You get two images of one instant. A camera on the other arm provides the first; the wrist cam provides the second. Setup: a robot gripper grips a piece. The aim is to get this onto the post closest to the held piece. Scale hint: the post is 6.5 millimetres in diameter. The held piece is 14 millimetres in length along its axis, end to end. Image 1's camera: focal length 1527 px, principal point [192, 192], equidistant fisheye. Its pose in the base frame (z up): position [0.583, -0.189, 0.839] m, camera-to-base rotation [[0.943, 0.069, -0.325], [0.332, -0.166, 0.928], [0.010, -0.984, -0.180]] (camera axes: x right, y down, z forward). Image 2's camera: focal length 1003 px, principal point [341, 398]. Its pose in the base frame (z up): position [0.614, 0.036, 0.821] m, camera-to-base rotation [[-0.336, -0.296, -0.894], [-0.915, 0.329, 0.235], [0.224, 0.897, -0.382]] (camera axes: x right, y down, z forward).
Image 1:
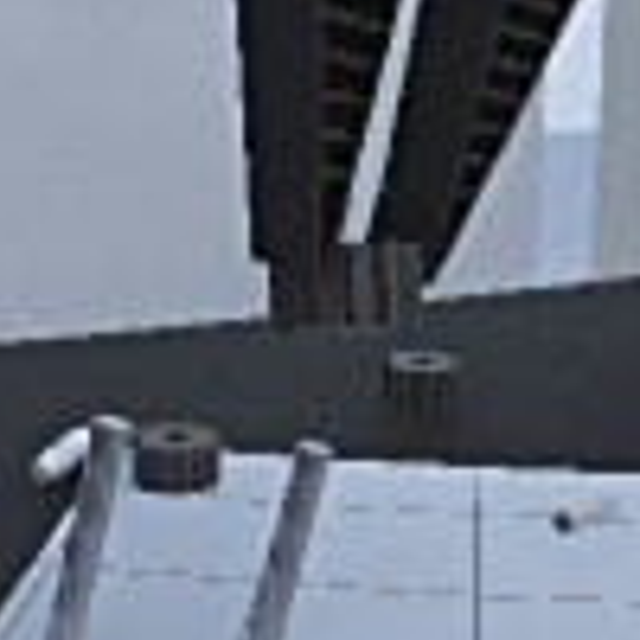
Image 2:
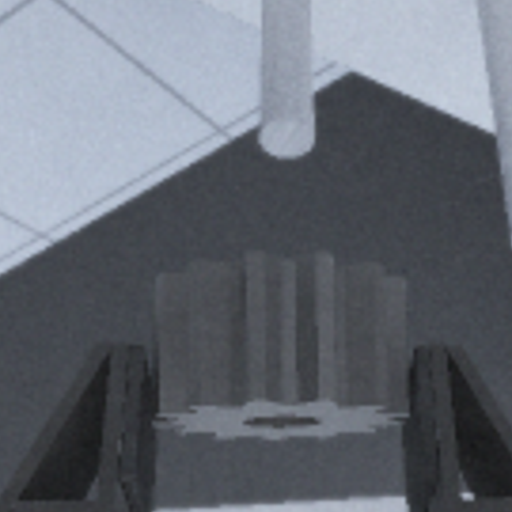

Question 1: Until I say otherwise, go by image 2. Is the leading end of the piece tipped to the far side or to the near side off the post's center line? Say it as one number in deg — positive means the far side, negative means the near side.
-20

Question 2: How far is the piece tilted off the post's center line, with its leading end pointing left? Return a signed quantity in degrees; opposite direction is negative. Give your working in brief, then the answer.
Leading end at [280, 290]
10 mm back along its center line: [281, 381]
If it were straight, that would be at [280, 369]
The difference has a component of 0.8 px right
At about 9.61 px/mm, that's 0.8 / 9.61 = 0.1 mm
Its tail end leans asin(0.1 / 10) = 1° that way, so its leading end points left
Answer: 1
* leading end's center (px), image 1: [346, 329]
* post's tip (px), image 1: [314, 447]
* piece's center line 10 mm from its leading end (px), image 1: [343, 272]
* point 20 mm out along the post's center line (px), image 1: [341, 340]
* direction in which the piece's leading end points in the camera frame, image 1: [0.04, 0.99, -0.12]
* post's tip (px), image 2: [287, 138]
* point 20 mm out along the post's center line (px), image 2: [287, 274]
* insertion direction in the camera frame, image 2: [-0.03, -0.87, 0.50]
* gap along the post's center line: 22.0 mm
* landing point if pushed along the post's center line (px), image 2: [280, 139]
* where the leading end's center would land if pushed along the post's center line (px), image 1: [316, 447]

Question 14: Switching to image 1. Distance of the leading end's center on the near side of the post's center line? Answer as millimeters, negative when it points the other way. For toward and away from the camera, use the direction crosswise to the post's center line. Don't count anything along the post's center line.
-0.7
